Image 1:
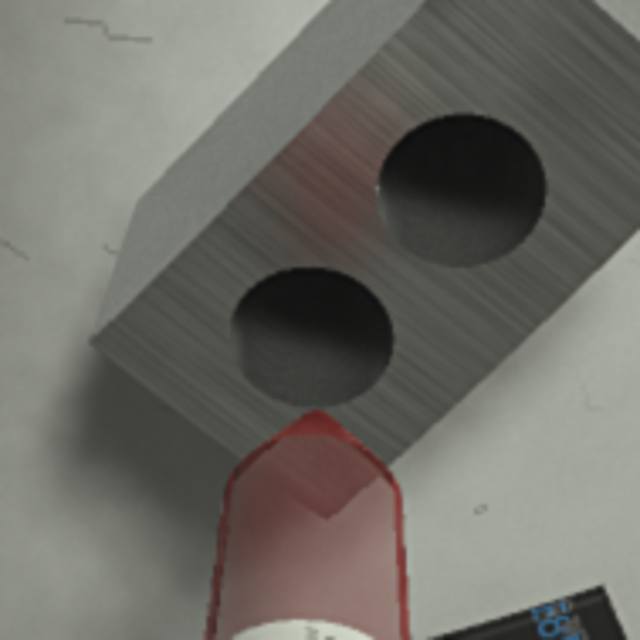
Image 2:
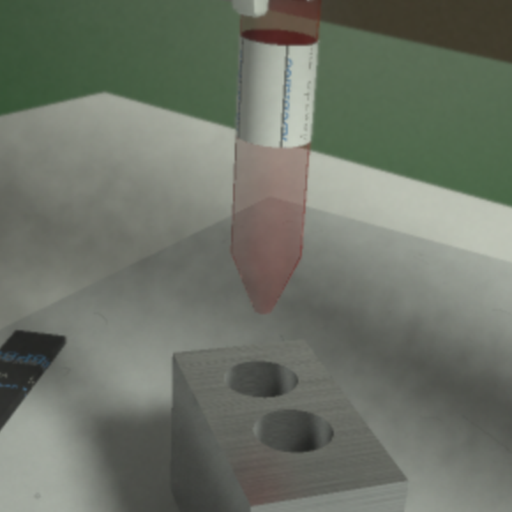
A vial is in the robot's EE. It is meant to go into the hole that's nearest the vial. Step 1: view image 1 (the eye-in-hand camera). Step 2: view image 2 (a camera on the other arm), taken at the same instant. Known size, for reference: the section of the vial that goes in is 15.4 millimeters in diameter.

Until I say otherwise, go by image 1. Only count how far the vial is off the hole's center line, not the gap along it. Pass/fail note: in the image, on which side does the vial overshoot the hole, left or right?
Right
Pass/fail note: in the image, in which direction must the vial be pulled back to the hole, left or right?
Left
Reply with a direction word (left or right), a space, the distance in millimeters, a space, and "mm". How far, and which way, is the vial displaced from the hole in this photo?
right 0.9 mm
